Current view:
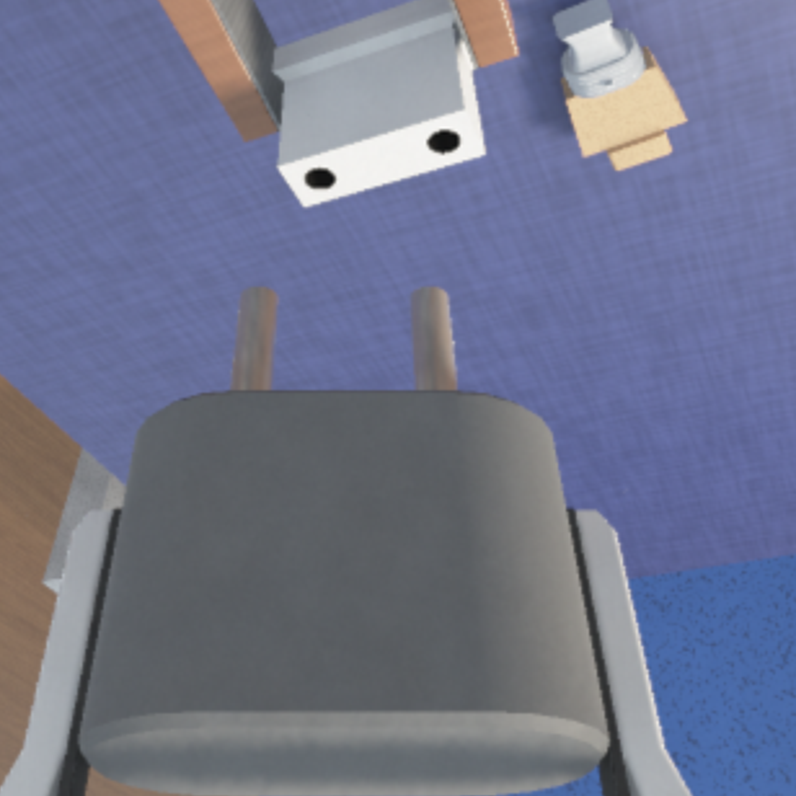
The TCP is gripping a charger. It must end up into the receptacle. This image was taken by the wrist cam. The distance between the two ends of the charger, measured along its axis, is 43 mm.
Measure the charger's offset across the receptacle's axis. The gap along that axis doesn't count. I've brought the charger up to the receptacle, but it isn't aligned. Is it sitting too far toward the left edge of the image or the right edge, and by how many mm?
The left edge, 5.0 mm
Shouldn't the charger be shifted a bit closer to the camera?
No
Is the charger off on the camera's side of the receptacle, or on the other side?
the camera's side
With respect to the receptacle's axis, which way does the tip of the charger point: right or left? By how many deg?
0°
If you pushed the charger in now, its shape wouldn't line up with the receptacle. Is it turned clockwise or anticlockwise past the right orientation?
It's turned clockwise past it.
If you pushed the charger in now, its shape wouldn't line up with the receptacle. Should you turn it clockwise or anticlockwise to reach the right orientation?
Turn it anticlockwise.
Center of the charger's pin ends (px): (343, 294)
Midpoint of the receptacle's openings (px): (380, 160)
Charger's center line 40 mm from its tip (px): (343, 712)
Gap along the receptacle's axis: 0.0288 m
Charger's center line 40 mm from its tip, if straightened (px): (343, 712)
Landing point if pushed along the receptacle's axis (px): (343, 121)
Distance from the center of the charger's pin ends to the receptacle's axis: 0.0092 m
